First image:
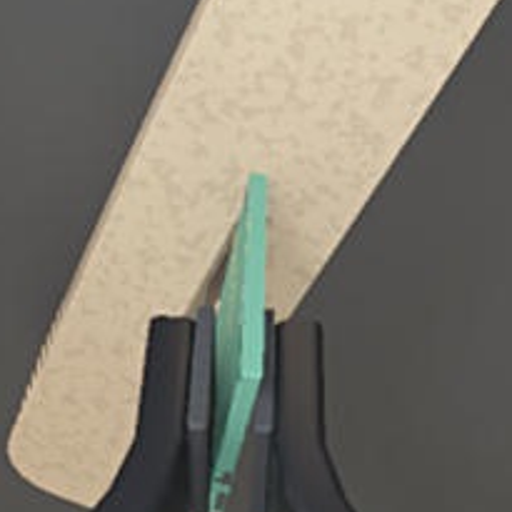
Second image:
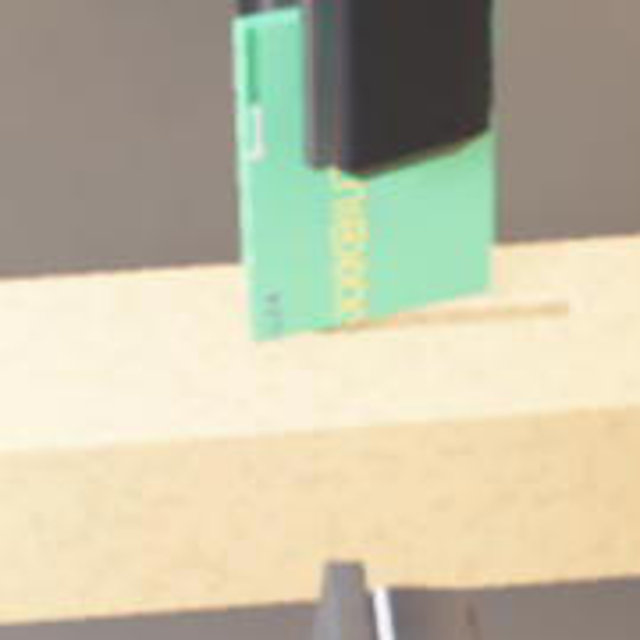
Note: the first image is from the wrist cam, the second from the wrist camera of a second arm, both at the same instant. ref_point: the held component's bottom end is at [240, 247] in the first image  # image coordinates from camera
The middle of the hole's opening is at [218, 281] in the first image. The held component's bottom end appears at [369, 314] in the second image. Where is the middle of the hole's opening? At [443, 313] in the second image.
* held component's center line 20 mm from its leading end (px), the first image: [234, 366]
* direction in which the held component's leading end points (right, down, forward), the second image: [0.08, 0.86, 0.50]
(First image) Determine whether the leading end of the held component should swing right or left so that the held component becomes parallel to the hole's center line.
right
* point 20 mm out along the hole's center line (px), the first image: [192, 397]
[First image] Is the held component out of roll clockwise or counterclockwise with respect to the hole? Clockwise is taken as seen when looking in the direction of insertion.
counterclockwise
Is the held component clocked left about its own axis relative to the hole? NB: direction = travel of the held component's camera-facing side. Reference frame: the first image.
yes
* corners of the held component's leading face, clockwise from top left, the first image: [249, 170], [267, 173], [232, 316], [216, 313]
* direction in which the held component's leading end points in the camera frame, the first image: [0.02, -0.64, 0.77]
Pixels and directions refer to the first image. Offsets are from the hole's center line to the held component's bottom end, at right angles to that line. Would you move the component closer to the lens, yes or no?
No
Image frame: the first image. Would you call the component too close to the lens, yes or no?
Yes
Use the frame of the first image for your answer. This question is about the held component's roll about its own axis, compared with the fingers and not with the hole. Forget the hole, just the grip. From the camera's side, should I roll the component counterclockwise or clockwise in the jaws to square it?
counterclockwise
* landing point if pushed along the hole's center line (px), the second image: [369, 317]
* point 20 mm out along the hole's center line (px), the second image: [457, 130]
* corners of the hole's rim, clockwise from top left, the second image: [311, 314], [568, 295], [576, 312], [316, 330]
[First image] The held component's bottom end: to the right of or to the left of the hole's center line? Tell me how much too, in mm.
1.7 mm right
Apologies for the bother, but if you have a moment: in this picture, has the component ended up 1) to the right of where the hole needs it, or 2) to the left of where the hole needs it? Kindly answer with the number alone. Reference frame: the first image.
1
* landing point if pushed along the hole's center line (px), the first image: [240, 245]
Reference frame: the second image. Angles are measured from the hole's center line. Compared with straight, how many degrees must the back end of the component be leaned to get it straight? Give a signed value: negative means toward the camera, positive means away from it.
-5°
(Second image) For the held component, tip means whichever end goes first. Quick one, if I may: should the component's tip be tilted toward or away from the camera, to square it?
Away
